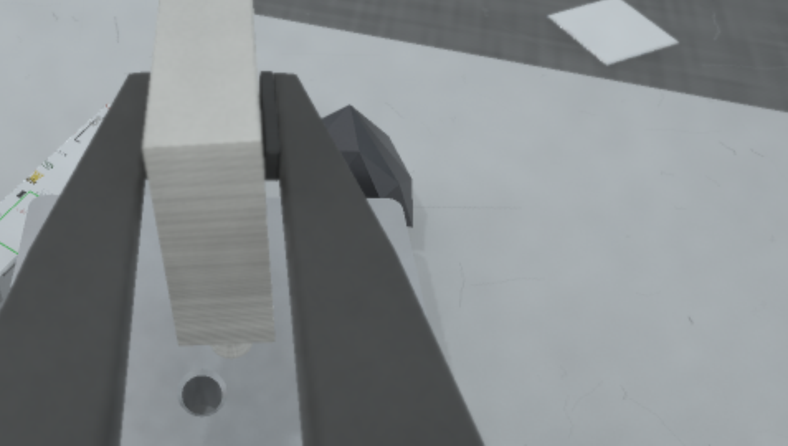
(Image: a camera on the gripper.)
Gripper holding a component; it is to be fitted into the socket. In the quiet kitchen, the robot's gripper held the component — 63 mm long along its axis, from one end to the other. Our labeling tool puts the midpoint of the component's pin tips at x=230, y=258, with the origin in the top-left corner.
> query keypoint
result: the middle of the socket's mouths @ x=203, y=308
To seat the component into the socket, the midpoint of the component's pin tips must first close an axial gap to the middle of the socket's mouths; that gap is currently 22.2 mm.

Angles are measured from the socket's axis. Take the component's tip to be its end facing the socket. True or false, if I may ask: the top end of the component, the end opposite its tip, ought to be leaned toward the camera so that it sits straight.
True
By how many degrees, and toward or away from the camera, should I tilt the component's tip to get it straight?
4 degrees, away from the camera.
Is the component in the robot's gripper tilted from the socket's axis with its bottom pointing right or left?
Right
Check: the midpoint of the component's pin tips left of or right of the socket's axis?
Right
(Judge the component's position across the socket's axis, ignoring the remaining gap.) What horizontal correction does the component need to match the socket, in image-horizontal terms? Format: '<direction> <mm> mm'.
left 6.1 mm
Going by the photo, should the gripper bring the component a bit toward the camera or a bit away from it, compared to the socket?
A bit away from the camera, 1.9 mm.
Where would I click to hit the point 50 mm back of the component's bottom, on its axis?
x=210, y=78
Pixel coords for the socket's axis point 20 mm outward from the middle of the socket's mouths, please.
x=202, y=257
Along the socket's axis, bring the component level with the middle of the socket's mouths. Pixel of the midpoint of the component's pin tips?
x=228, y=315
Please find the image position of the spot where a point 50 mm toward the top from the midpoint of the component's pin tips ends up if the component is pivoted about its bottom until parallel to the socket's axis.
x=235, y=91
